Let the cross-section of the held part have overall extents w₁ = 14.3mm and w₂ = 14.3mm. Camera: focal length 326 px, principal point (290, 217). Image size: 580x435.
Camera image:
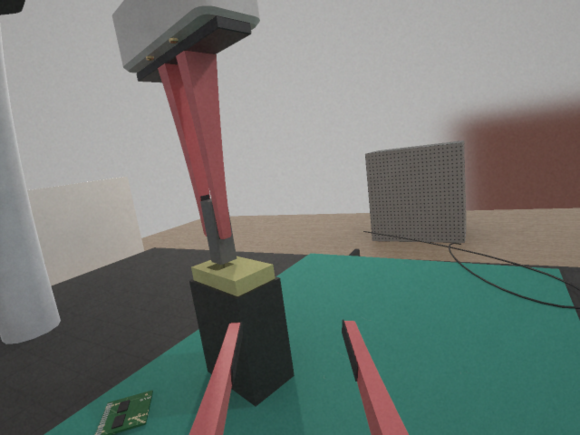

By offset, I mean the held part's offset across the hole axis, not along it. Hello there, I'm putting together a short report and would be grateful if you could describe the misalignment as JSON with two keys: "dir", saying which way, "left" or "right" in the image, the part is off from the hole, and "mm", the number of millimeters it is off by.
{"dir": "right", "mm": 3.5}
